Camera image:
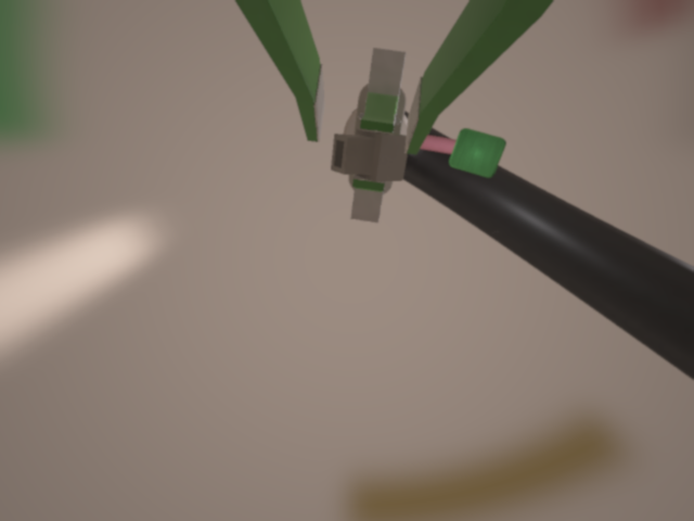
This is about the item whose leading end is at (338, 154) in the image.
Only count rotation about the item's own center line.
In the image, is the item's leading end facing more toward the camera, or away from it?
Toward
